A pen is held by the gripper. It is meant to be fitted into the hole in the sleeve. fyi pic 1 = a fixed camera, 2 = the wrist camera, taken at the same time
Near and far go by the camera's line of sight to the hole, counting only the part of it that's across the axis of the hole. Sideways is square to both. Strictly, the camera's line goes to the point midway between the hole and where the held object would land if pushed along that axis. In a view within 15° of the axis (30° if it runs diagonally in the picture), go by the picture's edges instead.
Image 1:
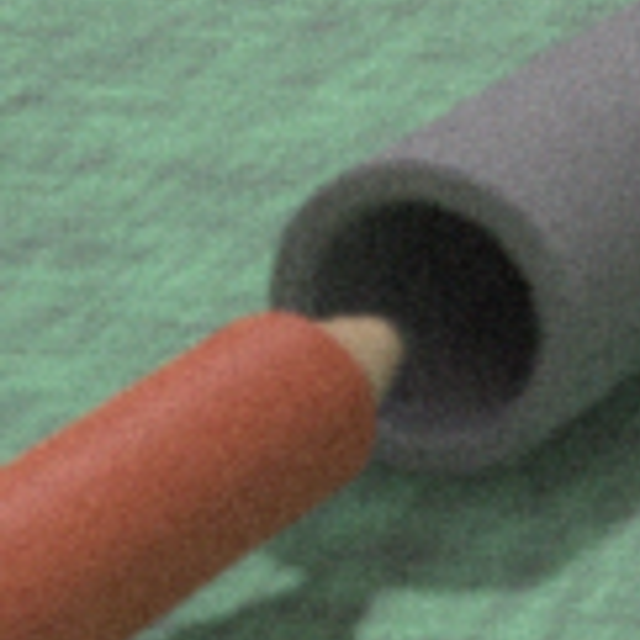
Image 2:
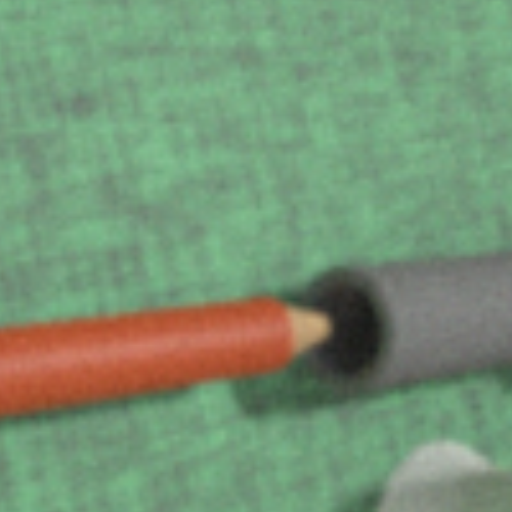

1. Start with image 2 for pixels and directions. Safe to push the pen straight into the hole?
Yes. It's lined up and straight, so push it straight in.
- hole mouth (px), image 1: (420, 322)
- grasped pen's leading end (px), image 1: (403, 326)
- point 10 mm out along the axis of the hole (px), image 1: (341, 375)
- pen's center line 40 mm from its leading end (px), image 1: (51, 564)
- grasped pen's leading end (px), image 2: (337, 324)
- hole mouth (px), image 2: (340, 330)
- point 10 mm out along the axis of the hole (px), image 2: (293, 337)
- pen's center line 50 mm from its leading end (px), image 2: (65, 362)
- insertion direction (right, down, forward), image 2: [0.80, -0.11, 0.59]
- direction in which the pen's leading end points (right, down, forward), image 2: [0.80, -0.11, 0.59]
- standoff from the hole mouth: 0.2 mm
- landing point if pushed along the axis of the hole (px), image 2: (338, 324)
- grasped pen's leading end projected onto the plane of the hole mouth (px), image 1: (404, 325)
